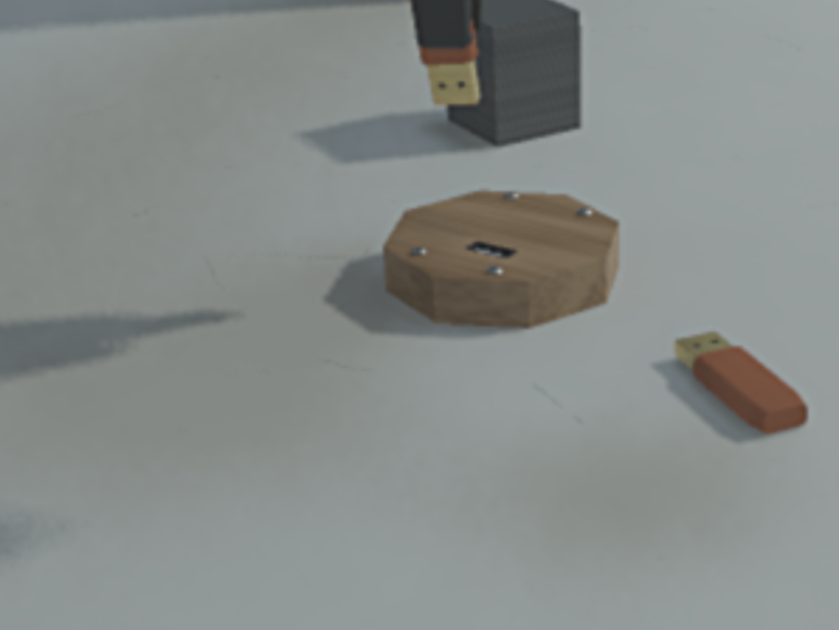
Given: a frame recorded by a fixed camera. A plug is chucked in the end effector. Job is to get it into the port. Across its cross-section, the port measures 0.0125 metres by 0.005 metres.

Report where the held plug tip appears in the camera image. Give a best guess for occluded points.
[456, 101]
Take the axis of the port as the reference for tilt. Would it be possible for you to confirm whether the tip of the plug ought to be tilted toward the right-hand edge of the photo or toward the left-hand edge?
It ought to be tilted toward the left-hand edge.
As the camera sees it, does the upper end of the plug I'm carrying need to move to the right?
Yes
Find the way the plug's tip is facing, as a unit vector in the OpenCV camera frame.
[0.10, 0.81, 0.58]
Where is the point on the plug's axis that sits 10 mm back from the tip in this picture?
[450, 66]
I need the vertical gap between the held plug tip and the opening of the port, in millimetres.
38.9 mm
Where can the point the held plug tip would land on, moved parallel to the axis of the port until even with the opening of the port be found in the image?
[463, 234]
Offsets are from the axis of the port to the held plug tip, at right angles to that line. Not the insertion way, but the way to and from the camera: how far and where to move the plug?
11.1 mm closer to the camera
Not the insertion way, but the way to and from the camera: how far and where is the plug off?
11.1 mm too far from the camera
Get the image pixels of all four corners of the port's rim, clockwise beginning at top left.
[467, 248], [477, 242], [515, 251], [505, 257]
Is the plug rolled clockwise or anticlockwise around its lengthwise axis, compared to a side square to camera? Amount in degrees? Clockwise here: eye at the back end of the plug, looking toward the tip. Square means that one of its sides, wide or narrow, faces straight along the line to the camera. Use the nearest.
Can't tell exactly from this view: probably between 24° clockwise and 5° anticlockwise. I'd look again from closer, or from another side.
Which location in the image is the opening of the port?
[491, 249]
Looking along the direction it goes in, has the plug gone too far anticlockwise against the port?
Yes
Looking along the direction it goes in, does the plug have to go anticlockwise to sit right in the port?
No
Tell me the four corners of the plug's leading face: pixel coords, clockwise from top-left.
[436, 98], [479, 96], [477, 103], [433, 105]
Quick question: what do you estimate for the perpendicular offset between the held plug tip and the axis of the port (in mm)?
13.5 mm
